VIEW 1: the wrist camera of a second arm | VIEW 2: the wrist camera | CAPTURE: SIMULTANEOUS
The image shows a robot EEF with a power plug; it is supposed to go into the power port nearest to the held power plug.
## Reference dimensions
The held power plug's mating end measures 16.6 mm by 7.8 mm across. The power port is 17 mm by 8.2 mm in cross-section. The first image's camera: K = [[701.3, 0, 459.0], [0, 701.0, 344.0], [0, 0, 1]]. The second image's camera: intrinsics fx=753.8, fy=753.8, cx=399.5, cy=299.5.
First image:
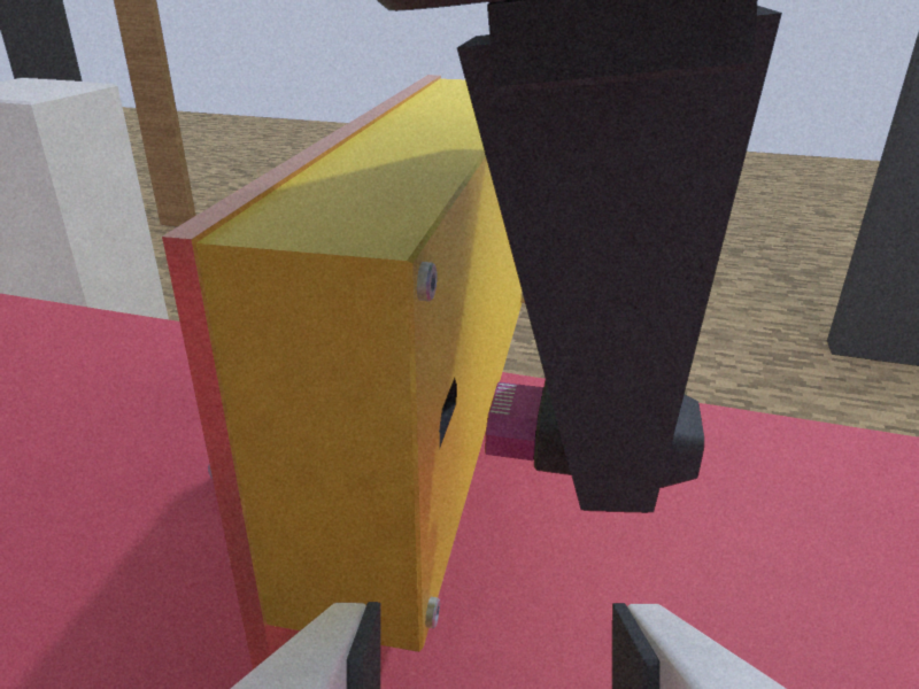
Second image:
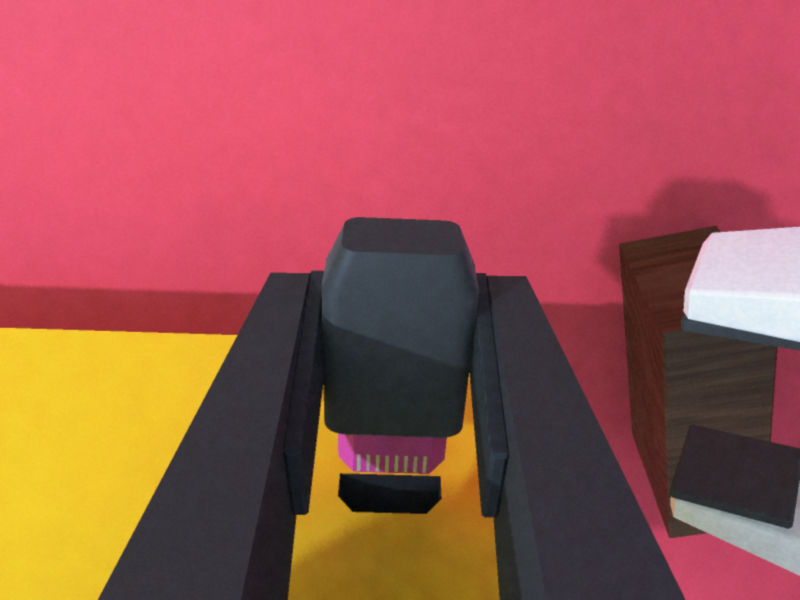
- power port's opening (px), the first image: [448, 409]
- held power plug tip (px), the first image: [492, 413]
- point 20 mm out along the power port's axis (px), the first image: [547, 420]
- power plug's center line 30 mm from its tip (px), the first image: [646, 432]
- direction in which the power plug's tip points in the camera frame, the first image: [-0.98, -0.10, 0.17]
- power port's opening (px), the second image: [389, 493]
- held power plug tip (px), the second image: [391, 455]
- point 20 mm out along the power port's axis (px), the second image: [393, 401]
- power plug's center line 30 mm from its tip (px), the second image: [399, 296]
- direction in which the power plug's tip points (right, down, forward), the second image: [-0.04, 0.83, 0.56]
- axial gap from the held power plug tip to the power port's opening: 8.9 mm
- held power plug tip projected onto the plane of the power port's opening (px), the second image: [389, 494]
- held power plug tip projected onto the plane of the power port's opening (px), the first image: [448, 408]
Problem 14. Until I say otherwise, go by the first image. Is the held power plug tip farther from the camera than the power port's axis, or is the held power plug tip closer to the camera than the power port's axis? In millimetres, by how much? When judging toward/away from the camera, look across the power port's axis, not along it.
closer, 0.1 mm
